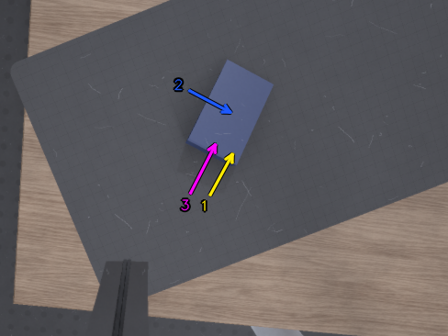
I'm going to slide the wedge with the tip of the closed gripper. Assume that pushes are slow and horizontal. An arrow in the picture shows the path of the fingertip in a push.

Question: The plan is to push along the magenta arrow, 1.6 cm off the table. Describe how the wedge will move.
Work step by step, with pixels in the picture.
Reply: The push goes from (190, 193) to (215, 144).
In the picture, it goes mostly up.
The center of mass is at (225, 123).
The push's line passes through the center of mass.
Pushing up, through the center of mass, slides it with almost no turn.
Answer: It slides along with almost no turn.
